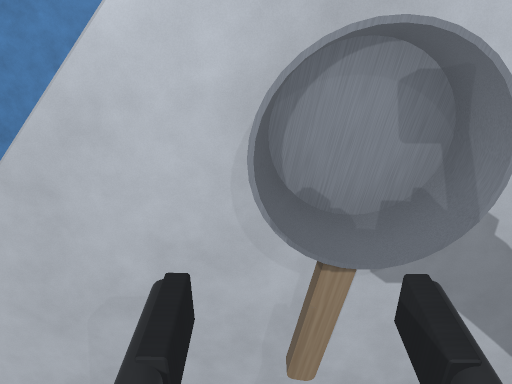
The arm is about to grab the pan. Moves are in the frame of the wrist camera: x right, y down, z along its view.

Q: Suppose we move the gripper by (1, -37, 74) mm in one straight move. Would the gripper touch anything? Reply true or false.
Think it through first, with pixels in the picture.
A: Path of the gripper's tip: (294, 297) to (282, 183)
Height above the table: 150 mm to 66 mm
Nothing is in the way.
Answer: false

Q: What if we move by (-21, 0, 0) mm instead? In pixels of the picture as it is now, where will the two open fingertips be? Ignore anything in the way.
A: (124, 296) and (329, 297)

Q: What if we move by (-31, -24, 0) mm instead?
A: (93, 220) and (297, 221)
